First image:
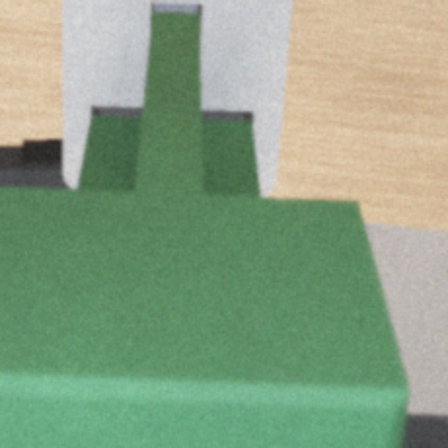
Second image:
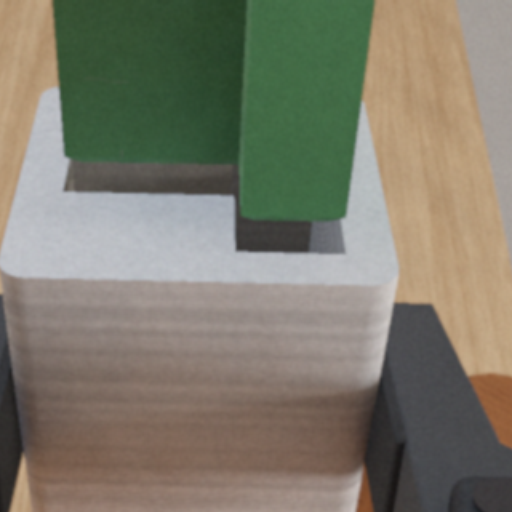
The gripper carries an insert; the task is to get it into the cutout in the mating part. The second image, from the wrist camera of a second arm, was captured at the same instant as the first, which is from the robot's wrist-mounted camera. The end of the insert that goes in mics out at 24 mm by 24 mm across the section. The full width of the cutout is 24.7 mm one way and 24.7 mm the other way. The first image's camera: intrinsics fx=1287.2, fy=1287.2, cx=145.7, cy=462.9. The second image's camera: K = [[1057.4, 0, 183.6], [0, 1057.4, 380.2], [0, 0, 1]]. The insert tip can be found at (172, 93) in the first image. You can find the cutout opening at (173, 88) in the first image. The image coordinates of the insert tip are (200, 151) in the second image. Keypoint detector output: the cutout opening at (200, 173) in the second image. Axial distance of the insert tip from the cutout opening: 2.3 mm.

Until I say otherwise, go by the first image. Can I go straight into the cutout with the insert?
Yes. It's lined up and straight, so slide it straight in.
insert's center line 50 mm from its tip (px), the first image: (167, 230)
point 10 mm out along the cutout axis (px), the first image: (172, 110)
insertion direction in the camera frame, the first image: [0.03, -0.56, 0.83]
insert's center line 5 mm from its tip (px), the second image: (201, 101)
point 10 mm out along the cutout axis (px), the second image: (202, 72)
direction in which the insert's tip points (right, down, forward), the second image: [-0.01, 0.74, 0.68]
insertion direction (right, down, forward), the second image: [-0.01, 0.74, 0.67]
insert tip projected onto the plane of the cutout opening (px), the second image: (200, 173)
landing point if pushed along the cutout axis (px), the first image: (172, 88)
